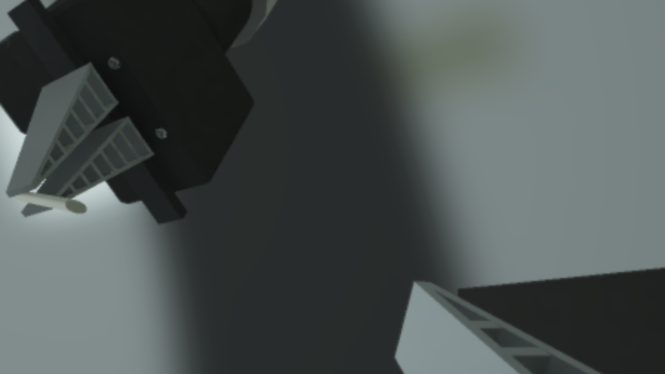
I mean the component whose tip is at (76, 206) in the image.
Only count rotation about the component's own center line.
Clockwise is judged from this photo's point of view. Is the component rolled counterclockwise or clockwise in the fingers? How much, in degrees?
counterclockwise, 32°
